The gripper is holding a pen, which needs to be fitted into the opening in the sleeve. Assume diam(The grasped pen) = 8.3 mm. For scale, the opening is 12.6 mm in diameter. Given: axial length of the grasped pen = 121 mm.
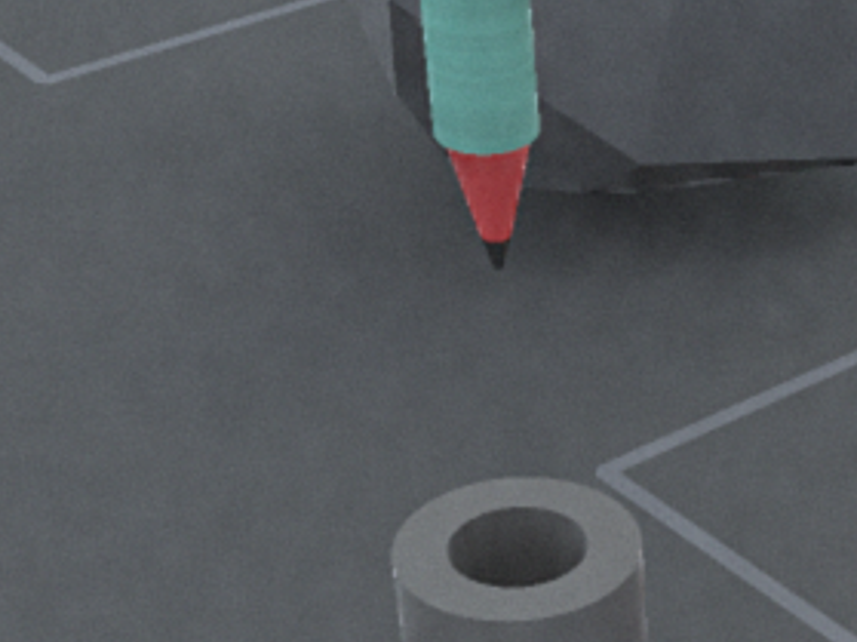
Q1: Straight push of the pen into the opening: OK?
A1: Yes. It's lined up and straight, so slide it straight in.

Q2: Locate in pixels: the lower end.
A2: (498,267)

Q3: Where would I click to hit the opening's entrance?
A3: (517,546)

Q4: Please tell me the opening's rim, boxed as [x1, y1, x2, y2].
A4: [447, 506, 587, 588]

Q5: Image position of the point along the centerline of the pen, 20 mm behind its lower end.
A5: (479,43)

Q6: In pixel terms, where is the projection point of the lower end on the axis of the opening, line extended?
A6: (492,263)

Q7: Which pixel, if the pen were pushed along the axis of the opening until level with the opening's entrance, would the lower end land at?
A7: (523,550)
